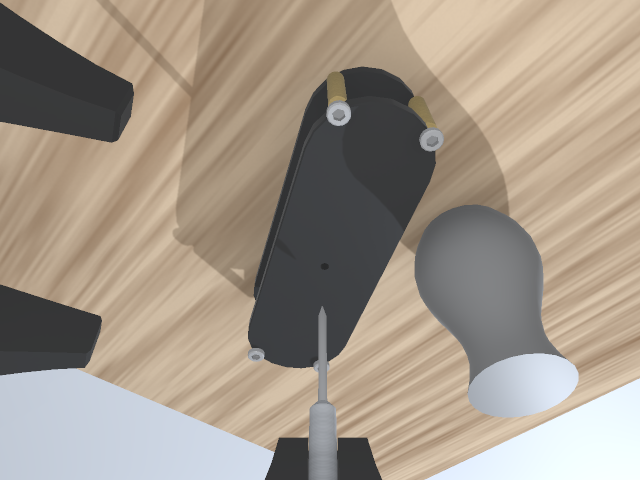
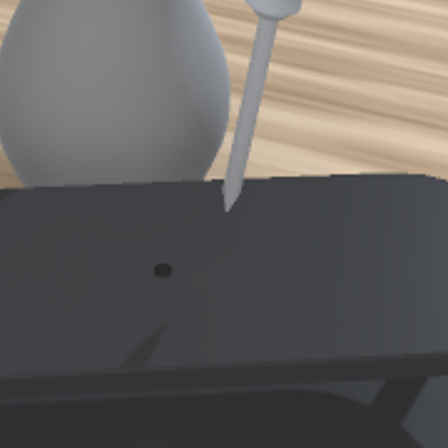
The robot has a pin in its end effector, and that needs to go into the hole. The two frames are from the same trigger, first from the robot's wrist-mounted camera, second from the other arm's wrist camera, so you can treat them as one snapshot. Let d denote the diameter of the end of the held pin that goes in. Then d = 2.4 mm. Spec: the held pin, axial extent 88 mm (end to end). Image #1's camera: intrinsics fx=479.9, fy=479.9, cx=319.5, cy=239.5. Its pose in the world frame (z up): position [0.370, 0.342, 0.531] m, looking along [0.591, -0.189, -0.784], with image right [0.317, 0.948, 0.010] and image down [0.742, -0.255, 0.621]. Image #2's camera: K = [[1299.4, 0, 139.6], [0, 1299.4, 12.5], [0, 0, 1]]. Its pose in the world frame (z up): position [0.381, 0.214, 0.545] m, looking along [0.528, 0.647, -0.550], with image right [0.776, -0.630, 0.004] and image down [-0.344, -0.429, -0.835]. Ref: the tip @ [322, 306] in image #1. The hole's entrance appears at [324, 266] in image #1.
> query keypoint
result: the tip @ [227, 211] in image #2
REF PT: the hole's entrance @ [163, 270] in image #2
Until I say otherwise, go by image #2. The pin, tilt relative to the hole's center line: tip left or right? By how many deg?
left, 7 degrees
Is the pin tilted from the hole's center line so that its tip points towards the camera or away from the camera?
towards
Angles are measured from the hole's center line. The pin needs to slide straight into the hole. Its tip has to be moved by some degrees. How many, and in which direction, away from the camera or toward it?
3 degrees, away from the camera.
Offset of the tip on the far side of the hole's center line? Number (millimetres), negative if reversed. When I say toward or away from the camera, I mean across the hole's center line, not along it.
3
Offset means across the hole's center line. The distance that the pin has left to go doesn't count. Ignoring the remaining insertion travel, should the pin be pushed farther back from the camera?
No.
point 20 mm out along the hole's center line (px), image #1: [326, 313]
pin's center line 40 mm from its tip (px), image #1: [322, 434]
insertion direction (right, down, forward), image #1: [-0.01, -0.62, 0.78]
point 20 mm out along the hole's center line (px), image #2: [165, 158]
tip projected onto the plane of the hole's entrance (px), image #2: [224, 259]
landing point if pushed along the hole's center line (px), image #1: [321, 286]
